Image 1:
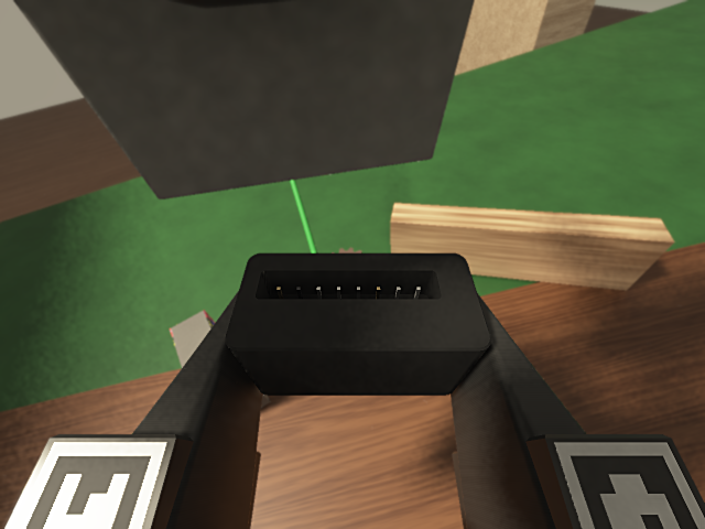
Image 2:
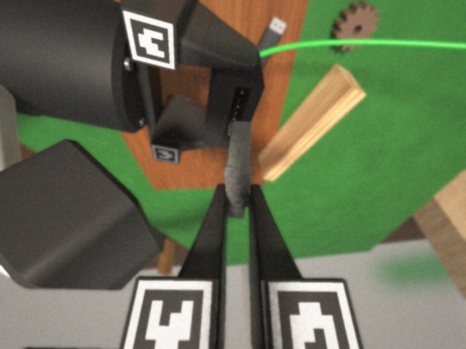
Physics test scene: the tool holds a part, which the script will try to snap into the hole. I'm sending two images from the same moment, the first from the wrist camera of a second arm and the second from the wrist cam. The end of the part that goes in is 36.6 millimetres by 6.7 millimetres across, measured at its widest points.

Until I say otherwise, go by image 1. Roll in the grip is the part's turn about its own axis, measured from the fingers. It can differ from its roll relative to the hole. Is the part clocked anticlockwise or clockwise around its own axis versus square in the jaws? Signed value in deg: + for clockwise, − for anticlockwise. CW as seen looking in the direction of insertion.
0
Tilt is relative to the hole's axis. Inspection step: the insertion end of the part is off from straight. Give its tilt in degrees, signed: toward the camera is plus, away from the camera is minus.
-7°
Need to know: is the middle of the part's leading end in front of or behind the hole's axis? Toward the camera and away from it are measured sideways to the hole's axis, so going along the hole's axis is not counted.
Behind
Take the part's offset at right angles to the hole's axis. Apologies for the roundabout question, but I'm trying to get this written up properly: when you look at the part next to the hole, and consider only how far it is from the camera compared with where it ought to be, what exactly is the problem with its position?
It's too far from the camera
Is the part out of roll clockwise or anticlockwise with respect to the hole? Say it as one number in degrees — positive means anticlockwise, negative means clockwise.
13
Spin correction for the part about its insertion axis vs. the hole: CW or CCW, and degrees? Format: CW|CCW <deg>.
CW 13
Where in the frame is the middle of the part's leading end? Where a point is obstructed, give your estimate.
(300, 163)
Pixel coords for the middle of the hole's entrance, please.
(348, 284)
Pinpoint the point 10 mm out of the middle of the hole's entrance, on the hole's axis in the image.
(347, 251)
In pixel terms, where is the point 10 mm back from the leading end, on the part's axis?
(287, 88)
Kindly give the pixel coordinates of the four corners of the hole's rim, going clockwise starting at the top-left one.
(261, 270), (435, 270), (442, 299), (254, 299)
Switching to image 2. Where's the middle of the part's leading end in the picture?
(241, 153)
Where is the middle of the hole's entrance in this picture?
(235, 118)
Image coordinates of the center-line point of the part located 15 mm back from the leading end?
(237, 183)
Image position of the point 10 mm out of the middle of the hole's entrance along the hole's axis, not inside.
(235, 132)
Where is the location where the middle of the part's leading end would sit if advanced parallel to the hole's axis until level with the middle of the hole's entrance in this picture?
(239, 108)
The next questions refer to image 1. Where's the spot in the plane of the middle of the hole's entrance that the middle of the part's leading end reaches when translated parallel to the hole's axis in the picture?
(317, 282)
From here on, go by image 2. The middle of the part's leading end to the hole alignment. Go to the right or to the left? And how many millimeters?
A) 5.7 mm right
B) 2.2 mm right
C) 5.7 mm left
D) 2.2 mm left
D
